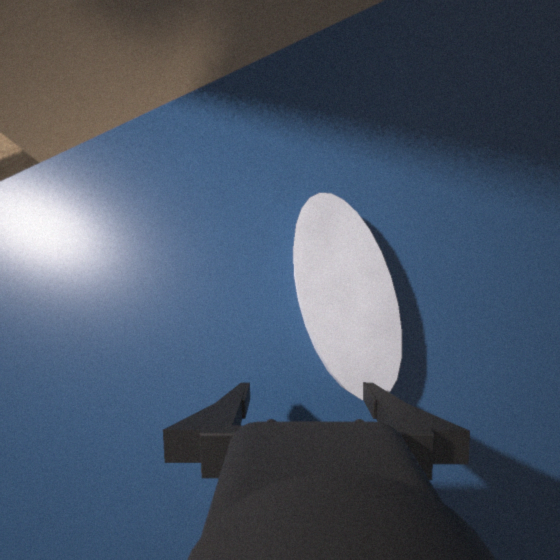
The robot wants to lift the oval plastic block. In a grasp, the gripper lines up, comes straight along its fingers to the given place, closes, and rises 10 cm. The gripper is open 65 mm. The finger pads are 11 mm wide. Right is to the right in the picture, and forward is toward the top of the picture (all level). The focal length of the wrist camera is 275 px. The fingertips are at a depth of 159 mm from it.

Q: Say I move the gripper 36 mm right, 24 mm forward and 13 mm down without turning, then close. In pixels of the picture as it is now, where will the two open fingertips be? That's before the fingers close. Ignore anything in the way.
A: (310, 348) and (412, 348)

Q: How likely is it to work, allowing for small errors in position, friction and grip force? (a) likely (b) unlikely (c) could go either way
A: a
